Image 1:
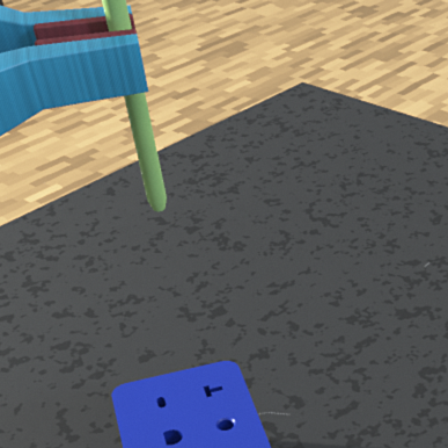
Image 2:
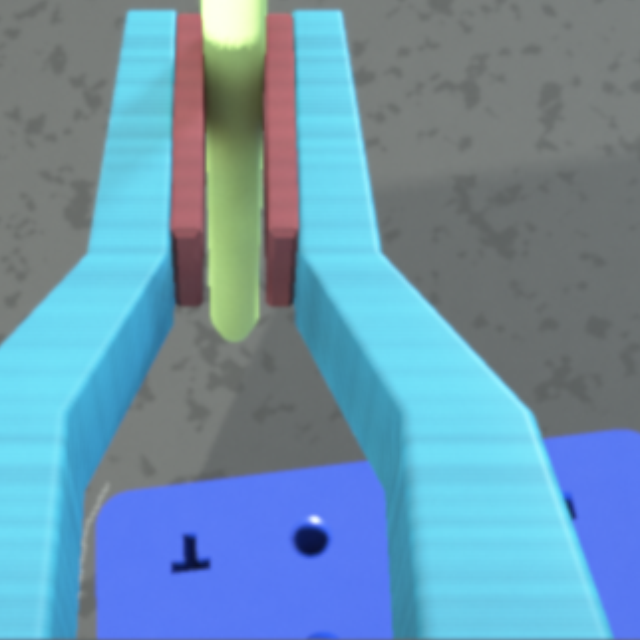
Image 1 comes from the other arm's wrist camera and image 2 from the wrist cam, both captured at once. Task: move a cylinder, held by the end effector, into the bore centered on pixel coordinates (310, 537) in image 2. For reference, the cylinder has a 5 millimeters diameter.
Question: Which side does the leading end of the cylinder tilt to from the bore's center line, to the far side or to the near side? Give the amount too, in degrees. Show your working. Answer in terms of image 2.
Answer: If it were straight, the cylinder would be seen about 30° from end-on
It's seen about 28° from end-on
Its back end leans 30 - 28 = 2° to the near side, so its leading end points to the far side
So: Far side, 2°
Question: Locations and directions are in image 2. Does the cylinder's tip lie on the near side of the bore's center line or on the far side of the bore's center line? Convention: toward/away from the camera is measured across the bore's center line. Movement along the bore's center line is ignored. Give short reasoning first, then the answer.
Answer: Image 2: leading end at (234, 328), bore at (310, 537)
Image 1: leading end at (159, 207), bore at (225, 423)
Let g be the gap along the axis, d the offset away from image 2's camera, and s the offset to the right in image 2
s ≈ -1.8 mm
In image 2 it looks 23.0 mm out along the axis: 0.37 g + 0.93 d + 0.01 s = 23.0
In image 1 it looks 59.4 mm out along the axis: 0.75 g + 0.18 d - 0.63 s = 59.4
Solving: g = 79.3 mm, d = -6.8 mm
So: Near side
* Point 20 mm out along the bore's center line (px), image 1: (216, 376)
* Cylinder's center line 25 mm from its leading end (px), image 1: (140, 122)
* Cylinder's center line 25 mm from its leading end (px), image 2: (234, 201)
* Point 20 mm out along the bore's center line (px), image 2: (295, 485)
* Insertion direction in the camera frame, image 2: [0.14, 0.59, 0.79]
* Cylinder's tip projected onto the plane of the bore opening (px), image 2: (310, 581)
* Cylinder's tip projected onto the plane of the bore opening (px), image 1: (205, 427)
